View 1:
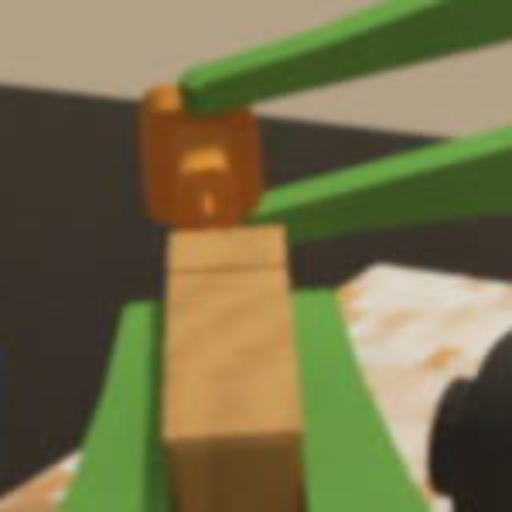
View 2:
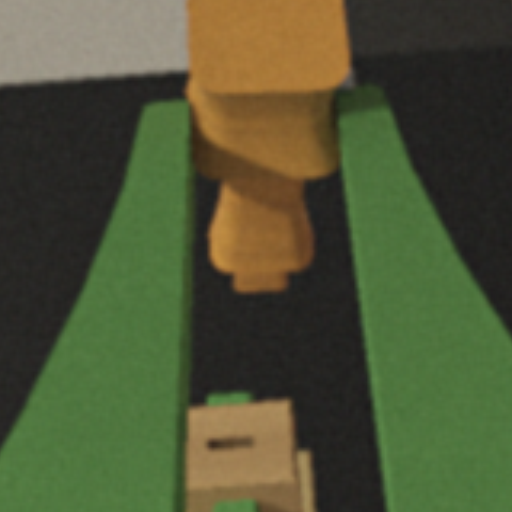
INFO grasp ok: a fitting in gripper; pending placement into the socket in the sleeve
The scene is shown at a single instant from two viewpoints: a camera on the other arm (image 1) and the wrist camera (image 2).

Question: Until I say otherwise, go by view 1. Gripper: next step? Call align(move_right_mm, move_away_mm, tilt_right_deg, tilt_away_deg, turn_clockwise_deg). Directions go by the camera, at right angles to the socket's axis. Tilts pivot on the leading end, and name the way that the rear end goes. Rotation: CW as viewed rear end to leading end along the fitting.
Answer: align(2.0, -5.7, 2, -5, 0)

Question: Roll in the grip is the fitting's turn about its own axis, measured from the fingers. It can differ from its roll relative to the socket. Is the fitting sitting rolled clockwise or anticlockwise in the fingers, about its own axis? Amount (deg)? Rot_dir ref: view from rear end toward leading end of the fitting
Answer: 0°
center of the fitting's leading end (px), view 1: (210, 235)
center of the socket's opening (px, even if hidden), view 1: (231, 301)
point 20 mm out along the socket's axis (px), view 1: (229, 220)
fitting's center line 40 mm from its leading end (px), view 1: (198, 139)
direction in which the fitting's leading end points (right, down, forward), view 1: [0.03, 0.23, -0.97]
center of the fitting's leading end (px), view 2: (260, 286)
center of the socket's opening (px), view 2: (231, 443)
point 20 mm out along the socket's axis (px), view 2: (216, 356)
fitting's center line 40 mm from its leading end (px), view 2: (266, 39)
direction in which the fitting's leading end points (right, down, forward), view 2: [0.01, 0.71, 0.70]
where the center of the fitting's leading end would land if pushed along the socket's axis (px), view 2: (277, 421)
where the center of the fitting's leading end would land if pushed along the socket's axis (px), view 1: (211, 357)

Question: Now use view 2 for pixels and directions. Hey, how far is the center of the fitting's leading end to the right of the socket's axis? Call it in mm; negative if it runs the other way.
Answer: 5.8

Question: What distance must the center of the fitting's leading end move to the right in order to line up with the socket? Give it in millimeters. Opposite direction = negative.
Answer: -5.8
